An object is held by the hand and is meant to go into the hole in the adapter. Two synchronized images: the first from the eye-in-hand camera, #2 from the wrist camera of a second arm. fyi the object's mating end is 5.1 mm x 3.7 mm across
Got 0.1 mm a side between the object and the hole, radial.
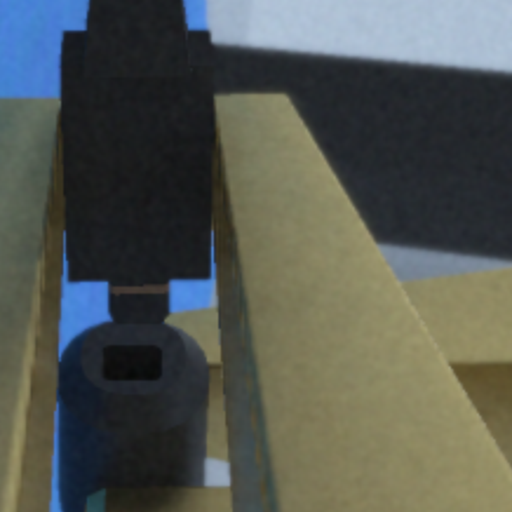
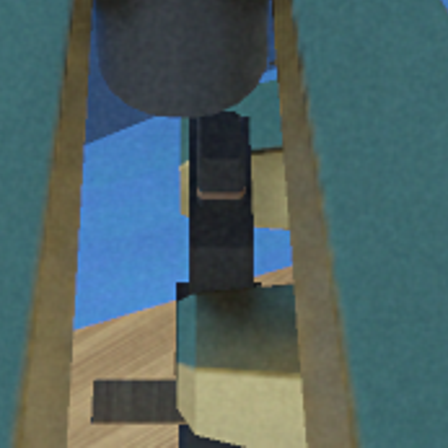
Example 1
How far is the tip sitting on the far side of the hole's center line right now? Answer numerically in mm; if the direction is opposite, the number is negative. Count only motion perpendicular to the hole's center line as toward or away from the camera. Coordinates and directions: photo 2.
-0.5
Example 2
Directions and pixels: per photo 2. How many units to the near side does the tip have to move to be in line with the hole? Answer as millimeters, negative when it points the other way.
-0.5
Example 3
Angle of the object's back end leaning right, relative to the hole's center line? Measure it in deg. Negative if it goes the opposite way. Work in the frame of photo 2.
0
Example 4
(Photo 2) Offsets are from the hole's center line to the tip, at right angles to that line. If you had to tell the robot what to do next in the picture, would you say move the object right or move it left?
I'd say move it left.
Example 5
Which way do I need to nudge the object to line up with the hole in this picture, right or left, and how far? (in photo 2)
Left, 2.1 mm
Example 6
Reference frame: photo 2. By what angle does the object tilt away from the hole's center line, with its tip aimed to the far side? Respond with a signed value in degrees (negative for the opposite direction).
-1
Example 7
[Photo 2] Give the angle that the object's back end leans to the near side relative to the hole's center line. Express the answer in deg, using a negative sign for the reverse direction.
-1
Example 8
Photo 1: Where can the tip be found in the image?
(139, 310)
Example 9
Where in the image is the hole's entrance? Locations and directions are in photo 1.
(131, 362)
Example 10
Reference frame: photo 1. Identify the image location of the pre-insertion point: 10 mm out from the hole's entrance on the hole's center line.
(132, 272)
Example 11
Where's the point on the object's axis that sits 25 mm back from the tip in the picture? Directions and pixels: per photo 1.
(136, 55)
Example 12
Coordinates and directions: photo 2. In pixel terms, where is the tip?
(220, 135)
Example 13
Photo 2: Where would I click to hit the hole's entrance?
(193, 58)
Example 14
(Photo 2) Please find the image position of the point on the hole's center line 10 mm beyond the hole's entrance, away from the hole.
(194, 146)
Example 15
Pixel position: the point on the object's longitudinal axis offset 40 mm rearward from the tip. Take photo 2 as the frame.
(218, 417)
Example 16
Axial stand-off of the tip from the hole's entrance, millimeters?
7.9 mm
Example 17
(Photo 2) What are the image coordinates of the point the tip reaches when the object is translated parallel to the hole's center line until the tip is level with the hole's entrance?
(221, 64)
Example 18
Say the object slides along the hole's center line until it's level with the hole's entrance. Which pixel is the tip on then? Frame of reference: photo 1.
(138, 381)
